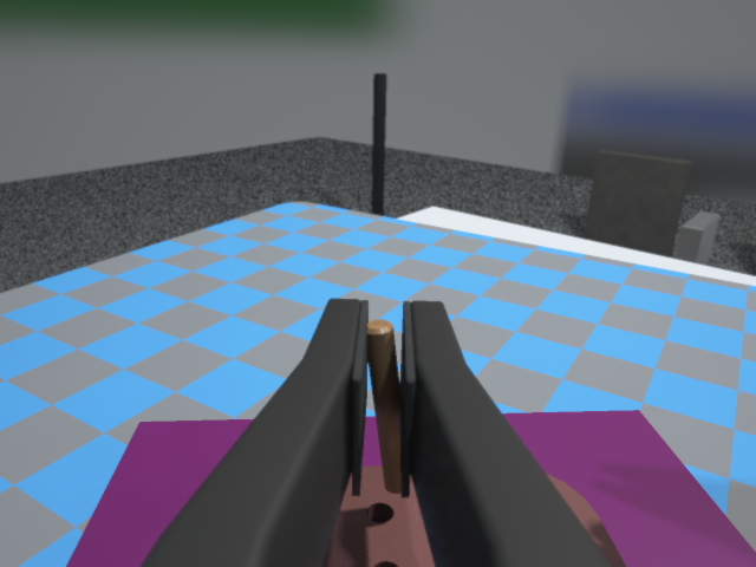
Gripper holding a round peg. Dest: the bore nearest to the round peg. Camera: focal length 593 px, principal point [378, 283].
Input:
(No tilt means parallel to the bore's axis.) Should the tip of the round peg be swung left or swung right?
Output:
It should be swung left.
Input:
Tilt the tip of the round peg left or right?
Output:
Left
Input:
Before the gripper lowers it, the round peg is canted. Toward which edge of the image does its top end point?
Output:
Left
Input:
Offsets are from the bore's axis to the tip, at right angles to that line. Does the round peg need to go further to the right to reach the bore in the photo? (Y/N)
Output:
N
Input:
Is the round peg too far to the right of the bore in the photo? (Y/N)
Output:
Y
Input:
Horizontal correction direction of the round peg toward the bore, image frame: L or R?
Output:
L
